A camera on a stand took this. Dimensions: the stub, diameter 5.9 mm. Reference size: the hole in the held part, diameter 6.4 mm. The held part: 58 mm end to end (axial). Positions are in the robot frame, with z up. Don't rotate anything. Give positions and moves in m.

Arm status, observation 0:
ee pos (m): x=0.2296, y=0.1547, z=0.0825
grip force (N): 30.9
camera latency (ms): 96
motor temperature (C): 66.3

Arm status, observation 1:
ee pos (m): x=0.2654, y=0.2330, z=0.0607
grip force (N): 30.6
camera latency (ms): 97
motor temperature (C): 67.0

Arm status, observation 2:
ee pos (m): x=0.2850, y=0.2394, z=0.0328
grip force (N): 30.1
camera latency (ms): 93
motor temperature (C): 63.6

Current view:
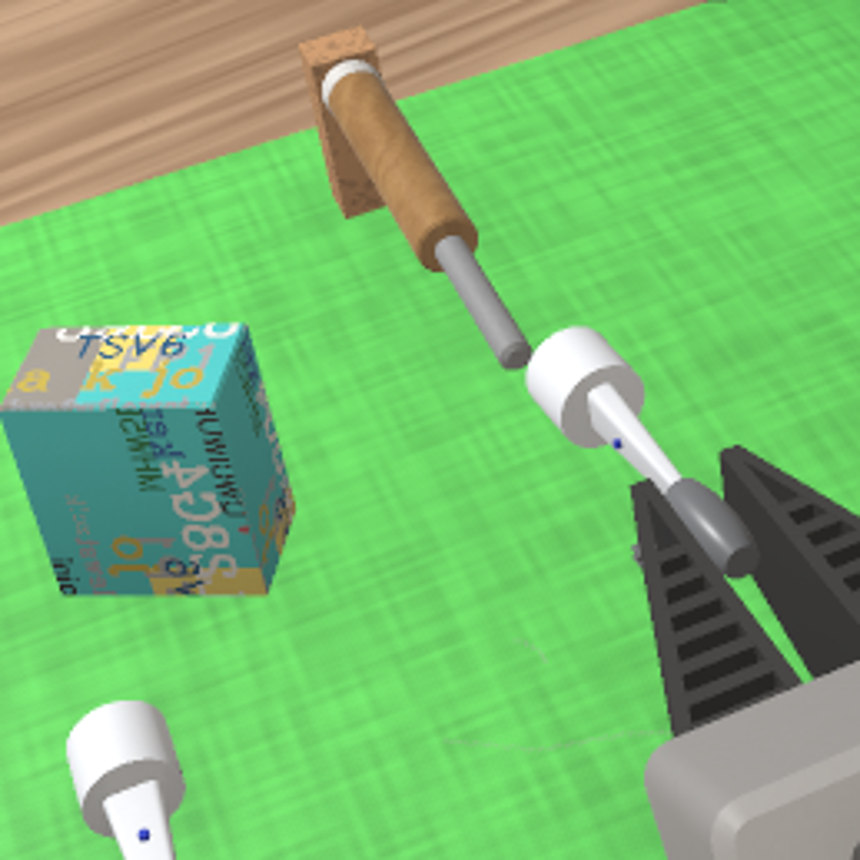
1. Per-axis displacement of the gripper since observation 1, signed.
x=0.0196, y=0.0064, z=-0.0279
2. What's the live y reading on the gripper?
0.2394
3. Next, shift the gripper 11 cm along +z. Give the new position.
x=0.2850, y=0.2394, z=0.1428
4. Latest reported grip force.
30.1 N
